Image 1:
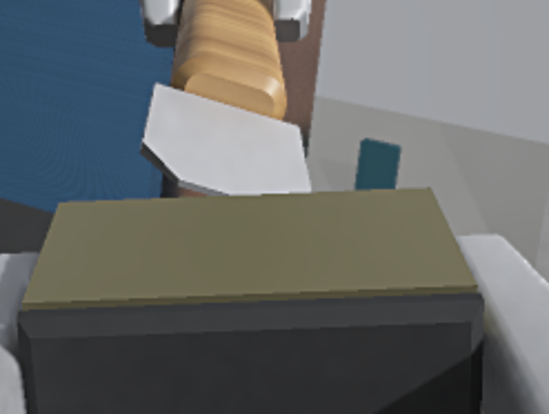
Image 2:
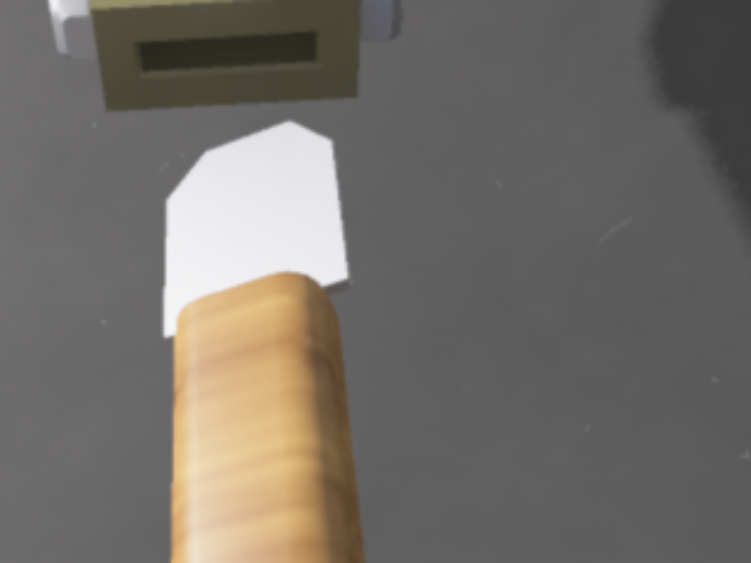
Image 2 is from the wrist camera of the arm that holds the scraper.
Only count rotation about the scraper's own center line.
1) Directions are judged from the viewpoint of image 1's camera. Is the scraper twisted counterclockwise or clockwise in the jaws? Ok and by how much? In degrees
20.2° clockwise
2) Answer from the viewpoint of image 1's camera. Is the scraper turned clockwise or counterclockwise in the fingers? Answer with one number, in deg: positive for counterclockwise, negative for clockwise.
-20.2
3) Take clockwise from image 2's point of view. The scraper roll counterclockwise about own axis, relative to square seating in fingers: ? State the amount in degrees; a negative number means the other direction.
20.2
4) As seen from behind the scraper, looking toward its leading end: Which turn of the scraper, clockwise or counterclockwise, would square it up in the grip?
clockwise
